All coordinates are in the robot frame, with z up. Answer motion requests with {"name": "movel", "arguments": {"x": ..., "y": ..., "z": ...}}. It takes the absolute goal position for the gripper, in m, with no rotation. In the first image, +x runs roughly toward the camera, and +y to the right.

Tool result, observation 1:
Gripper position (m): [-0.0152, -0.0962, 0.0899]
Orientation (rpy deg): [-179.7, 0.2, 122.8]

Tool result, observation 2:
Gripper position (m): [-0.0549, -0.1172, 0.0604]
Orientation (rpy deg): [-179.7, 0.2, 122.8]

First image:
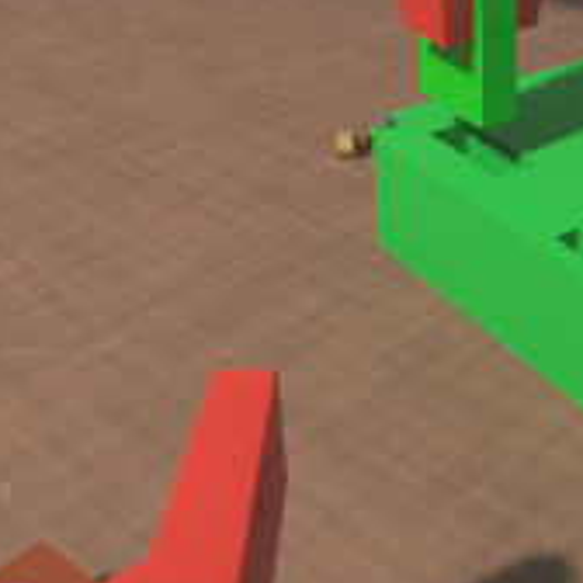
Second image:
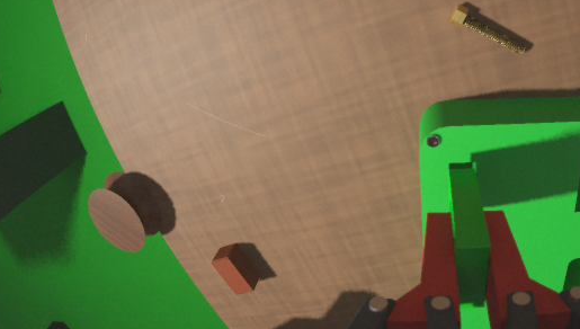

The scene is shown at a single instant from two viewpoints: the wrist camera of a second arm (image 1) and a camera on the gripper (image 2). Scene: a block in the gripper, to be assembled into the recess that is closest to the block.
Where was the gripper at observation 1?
[-0.0152, -0.0962, 0.0899]
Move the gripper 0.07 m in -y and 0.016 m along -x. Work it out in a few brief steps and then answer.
Now at [-0.0549, -0.1172, 0.0604]
Move by [-0.0160, -0.0700, 0.0000]
x: -0.0549 - 0.0160 = -0.0709
y: -0.1172 - 0.0700 = -0.1872
z: 0.0604 + 0.0000 = 0.0604
Final answer: {"name": "movel", "arguments": {"x": -0.0709, "y": -0.1872, "z": 0.0604}}
